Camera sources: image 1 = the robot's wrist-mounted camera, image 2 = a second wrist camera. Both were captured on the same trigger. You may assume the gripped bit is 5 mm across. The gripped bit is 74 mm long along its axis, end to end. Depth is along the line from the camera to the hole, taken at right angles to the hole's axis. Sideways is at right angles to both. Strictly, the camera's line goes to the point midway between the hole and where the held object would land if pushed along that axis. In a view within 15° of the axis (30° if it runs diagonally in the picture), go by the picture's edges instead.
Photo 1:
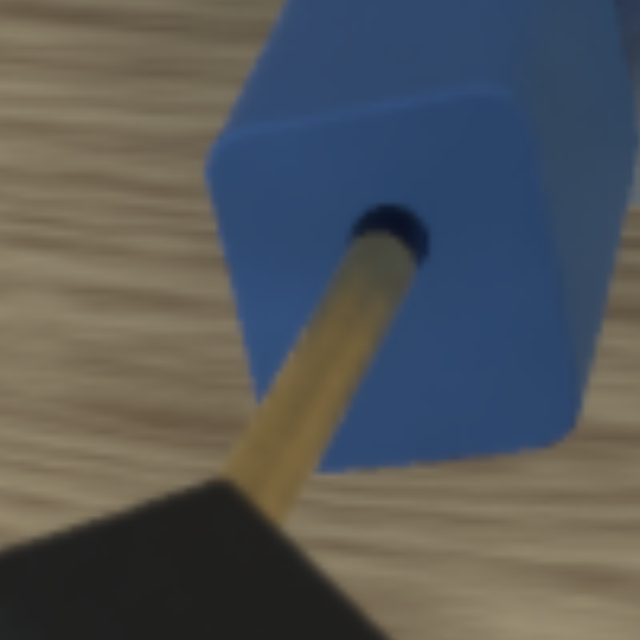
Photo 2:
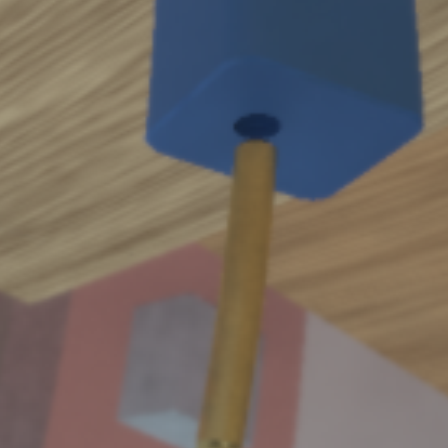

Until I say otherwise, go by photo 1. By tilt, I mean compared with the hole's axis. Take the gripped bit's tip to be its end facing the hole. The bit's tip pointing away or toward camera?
toward

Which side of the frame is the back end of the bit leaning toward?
Left

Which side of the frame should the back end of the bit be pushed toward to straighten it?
Right

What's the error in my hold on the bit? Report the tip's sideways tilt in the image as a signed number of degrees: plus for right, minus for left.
4°
